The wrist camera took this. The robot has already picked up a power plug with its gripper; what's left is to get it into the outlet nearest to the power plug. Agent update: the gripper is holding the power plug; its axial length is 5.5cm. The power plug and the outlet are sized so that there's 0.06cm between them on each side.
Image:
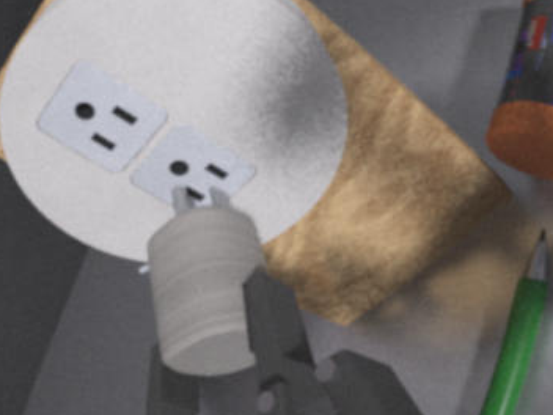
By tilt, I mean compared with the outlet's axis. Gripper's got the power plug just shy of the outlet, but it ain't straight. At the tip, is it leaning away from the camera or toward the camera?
Toward
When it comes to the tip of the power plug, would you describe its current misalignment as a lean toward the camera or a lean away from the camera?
Toward
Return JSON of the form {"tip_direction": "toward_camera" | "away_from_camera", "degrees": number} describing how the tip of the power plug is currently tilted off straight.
{"tip_direction": "toward_camera", "degrees": 8}
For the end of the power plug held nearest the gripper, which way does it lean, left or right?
right
